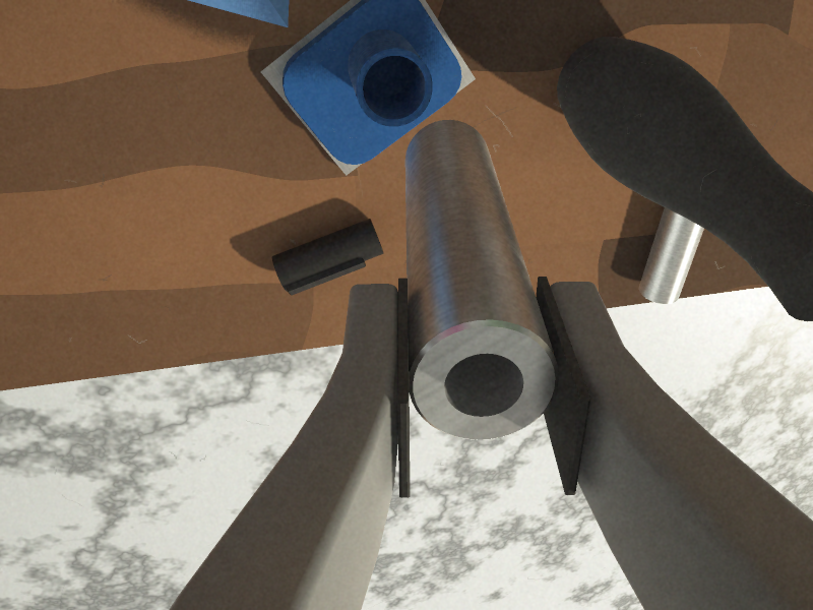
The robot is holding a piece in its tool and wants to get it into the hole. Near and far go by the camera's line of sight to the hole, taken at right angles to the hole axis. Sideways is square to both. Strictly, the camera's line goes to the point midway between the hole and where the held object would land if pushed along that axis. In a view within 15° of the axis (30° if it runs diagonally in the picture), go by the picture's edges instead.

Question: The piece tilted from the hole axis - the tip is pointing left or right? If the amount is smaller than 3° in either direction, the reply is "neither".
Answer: right
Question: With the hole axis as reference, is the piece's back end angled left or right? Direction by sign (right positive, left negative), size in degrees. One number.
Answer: -7.2
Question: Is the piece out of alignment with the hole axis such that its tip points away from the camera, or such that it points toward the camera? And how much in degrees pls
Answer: away, 4.6°
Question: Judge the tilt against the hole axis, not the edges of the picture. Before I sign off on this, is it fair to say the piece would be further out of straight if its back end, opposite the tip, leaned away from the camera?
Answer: No
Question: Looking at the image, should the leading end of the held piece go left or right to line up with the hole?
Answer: left
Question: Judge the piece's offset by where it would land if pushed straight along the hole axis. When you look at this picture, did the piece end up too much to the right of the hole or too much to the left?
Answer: right
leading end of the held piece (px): (447, 161)
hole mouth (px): (394, 88)
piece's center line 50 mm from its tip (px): (463, 261)
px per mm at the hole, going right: 3.2
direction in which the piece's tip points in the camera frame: [-0.02, -0.52, 0.86]
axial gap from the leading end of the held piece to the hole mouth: 69.0 mm
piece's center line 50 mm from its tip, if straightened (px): (506, 262)
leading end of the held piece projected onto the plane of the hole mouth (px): (402, 85)
